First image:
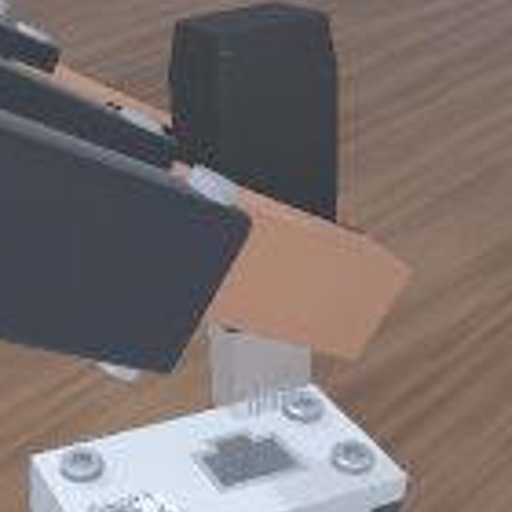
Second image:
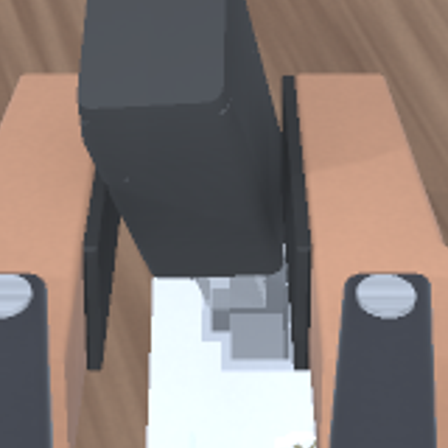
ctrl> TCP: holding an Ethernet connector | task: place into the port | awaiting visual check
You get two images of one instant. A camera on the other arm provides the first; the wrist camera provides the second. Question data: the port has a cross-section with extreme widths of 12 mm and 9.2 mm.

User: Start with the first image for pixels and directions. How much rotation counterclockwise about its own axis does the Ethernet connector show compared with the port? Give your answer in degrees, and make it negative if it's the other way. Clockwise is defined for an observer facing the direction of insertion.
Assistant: -2

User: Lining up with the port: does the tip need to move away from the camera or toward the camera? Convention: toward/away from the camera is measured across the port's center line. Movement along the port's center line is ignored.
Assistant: toward

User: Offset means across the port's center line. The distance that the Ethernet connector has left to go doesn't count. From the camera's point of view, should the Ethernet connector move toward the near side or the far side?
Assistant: Toward the near side.

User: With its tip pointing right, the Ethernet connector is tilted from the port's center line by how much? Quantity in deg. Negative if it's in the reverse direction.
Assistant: +8

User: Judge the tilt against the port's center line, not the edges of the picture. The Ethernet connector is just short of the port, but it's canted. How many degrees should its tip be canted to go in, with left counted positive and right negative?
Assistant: +8°

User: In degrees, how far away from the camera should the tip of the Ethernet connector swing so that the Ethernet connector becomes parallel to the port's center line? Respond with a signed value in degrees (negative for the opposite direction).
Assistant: +5

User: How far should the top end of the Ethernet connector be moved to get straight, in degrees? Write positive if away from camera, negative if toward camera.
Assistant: -5°
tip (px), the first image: (261, 400)
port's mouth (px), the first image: (249, 461)
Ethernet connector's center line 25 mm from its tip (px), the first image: (256, 231)
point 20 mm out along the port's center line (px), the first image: (264, 342)
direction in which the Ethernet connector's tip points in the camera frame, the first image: [0.11, 0.87, 0.49]
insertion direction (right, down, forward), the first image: [0.00, 0.81, 0.59]
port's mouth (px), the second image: (259, 310)
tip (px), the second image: (238, 259)
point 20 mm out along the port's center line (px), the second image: (262, 232)
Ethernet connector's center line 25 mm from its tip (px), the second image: (203, 164)
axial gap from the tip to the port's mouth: 8.2 mm
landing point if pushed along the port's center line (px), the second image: (238, 289)
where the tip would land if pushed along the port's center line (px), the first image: (255, 447)

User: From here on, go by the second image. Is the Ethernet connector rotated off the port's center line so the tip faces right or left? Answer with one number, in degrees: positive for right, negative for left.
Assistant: +9

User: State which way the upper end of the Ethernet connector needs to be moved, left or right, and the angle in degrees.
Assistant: Right, 9 degrees
